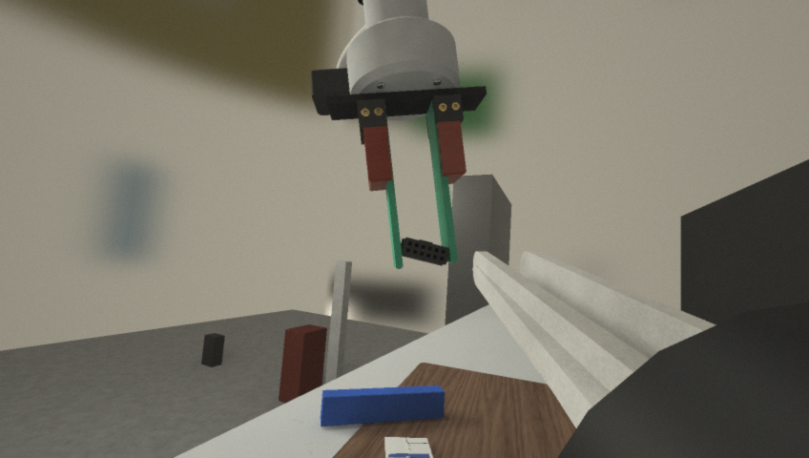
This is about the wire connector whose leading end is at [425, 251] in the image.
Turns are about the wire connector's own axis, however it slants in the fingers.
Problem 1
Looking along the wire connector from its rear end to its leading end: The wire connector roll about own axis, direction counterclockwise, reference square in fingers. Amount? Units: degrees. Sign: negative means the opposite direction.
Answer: +20

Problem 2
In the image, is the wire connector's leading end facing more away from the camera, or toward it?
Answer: Toward
